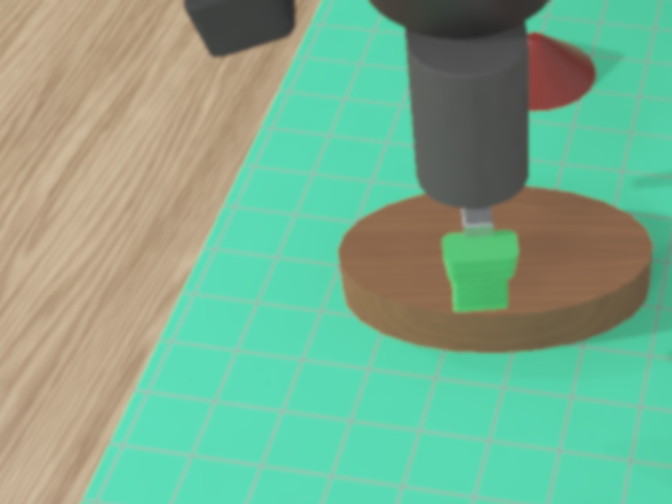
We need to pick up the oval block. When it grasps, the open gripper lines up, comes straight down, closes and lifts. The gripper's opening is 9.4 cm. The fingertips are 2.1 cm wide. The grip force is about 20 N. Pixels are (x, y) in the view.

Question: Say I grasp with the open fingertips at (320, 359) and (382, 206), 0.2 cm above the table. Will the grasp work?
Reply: No
